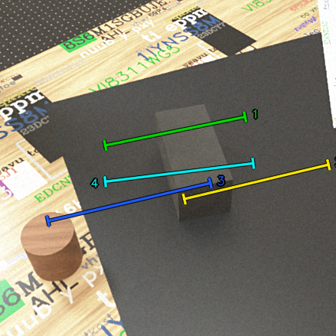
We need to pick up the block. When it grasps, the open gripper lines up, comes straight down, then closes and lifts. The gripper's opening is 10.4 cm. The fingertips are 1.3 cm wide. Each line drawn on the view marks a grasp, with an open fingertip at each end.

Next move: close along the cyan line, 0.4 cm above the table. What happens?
It's held firmly, and lifts cleanly.
